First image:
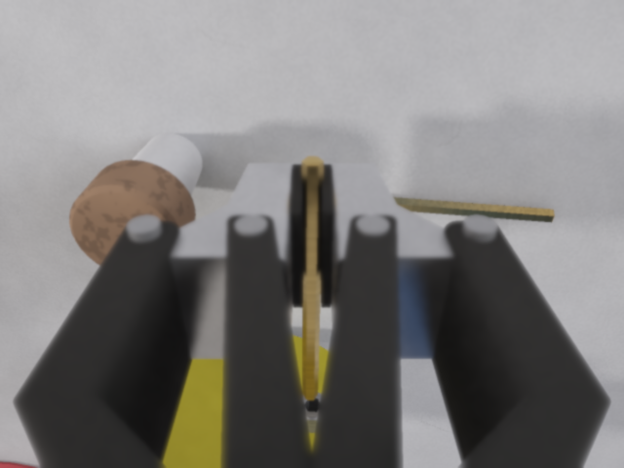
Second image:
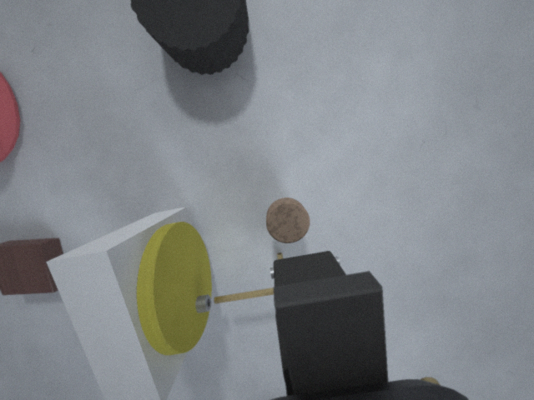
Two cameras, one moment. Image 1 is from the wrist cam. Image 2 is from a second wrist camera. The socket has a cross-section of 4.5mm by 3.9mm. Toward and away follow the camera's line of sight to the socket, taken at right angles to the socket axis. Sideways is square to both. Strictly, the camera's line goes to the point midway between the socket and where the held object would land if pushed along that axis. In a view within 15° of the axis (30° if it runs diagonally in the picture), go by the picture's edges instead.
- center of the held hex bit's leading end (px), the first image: [310, 394]
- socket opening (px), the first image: [312, 404]
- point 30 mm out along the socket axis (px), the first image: [312, 317]
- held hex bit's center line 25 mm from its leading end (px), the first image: [310, 321]
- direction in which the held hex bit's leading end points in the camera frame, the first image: [-0.01, 0.82, 0.58]
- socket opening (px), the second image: [208, 302]
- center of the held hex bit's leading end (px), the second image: [214, 300]
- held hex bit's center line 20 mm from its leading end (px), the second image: [251, 294]
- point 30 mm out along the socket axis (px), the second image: [263, 293]
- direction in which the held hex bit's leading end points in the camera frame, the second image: [-0.98, 0.18, 0.05]
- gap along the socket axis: 3 mm
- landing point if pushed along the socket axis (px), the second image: [208, 301]
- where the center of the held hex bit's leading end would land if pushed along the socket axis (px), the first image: [310, 403]
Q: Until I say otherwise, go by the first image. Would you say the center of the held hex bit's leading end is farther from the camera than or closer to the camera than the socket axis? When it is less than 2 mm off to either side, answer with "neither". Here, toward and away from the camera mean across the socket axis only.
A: neither
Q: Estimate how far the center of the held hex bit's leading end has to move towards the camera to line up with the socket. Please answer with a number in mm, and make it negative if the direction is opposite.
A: 0
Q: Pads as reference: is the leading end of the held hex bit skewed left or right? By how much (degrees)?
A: 0.5° left
